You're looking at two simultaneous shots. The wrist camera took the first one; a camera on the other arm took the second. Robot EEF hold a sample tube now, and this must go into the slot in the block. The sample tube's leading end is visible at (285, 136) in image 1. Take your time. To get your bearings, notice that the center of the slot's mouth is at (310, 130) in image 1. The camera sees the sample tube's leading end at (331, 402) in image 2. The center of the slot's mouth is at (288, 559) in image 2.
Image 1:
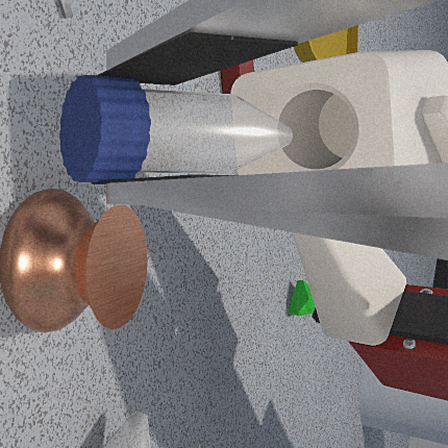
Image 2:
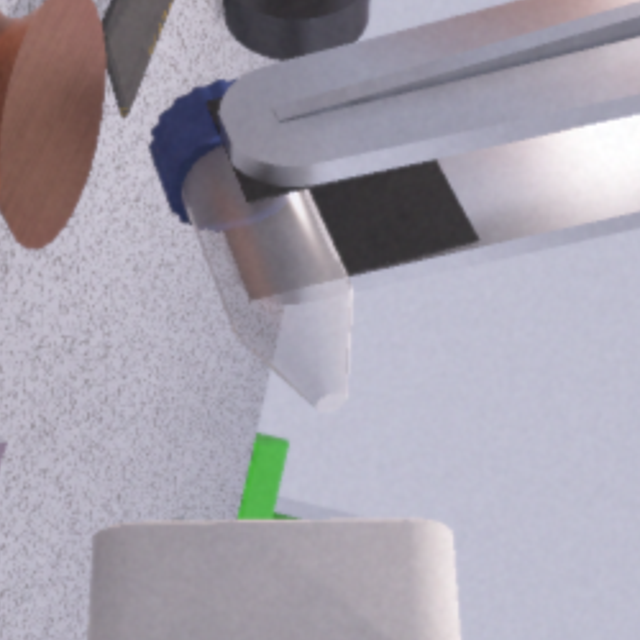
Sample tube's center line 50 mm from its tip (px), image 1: (104, 129)
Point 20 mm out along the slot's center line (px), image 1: (269, 136)
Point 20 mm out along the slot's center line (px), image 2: (286, 423)
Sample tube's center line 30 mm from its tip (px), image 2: (267, 248)
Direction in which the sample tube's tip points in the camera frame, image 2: [0.33, 0.77, -0.55]
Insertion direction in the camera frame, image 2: [0.02, 0.89, -0.46]
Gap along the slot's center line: 23 mm
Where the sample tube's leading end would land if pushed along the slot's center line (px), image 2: (336, 558)
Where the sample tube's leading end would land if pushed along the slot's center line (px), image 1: (333, 128)
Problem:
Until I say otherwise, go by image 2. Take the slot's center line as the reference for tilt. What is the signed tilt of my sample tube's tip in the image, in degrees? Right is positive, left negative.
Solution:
18°
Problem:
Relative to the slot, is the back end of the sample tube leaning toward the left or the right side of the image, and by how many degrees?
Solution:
Toward the left side, 18 degrees
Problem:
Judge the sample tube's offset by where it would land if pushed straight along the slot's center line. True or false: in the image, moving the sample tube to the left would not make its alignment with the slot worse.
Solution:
True
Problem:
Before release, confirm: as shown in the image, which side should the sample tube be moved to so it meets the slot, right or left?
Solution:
Left
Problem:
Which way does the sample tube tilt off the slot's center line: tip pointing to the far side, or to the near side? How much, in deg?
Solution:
Near side, 8°
